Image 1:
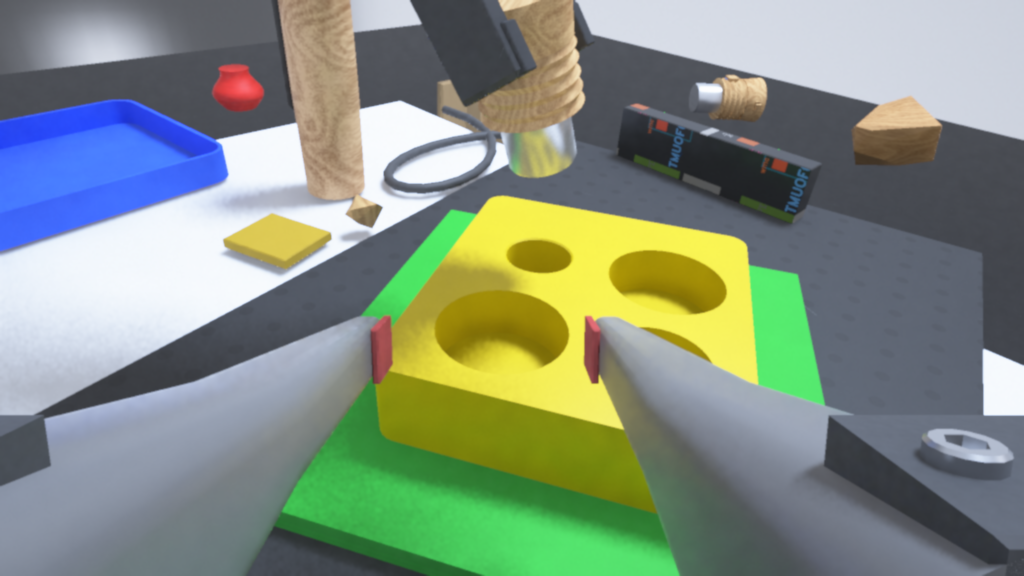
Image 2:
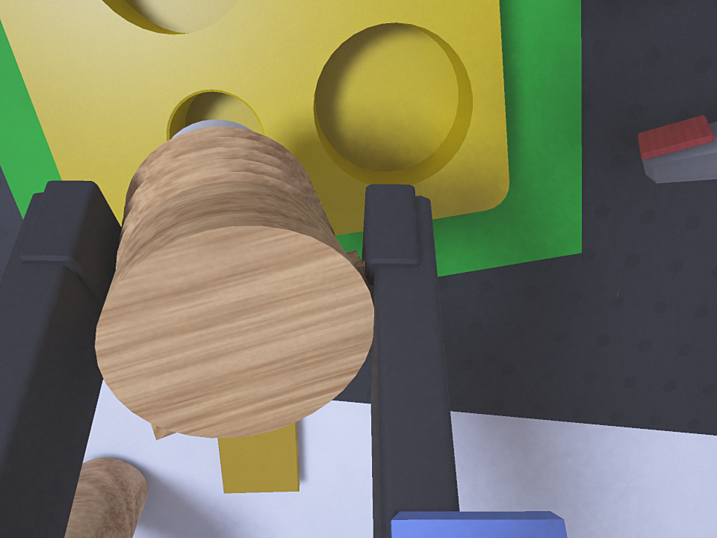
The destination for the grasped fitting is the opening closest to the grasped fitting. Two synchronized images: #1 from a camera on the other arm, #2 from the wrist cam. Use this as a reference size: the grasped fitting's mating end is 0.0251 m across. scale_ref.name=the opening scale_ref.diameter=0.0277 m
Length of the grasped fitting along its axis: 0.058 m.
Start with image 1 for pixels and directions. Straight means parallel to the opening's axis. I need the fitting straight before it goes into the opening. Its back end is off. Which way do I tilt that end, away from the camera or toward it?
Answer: Away from the camera.
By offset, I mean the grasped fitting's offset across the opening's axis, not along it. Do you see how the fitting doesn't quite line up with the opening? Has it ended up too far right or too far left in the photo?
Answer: It's ended up too far left.
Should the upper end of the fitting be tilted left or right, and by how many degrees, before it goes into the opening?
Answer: Right, 15 degrees
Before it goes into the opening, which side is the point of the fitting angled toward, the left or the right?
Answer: It's angled toward the right.
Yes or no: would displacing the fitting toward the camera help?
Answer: No
